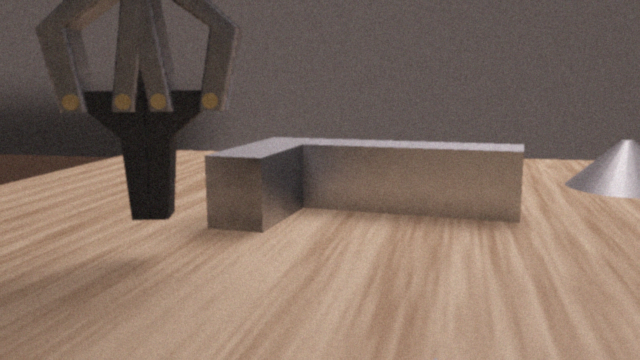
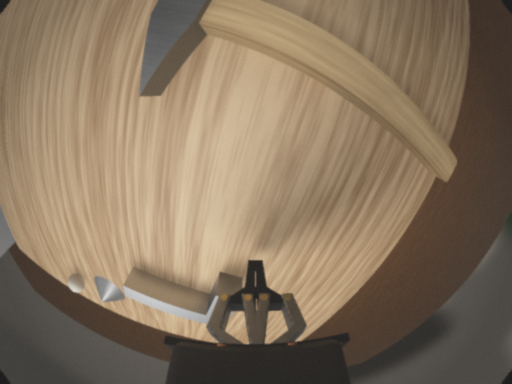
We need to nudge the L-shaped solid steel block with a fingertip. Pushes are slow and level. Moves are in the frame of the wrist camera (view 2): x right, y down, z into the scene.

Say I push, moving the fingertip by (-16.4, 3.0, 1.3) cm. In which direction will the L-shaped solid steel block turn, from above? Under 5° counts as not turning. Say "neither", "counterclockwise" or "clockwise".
neither

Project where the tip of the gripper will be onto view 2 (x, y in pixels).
(107, 271)

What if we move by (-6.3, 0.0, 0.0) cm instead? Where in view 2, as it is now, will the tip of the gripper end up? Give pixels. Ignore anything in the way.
(179, 261)
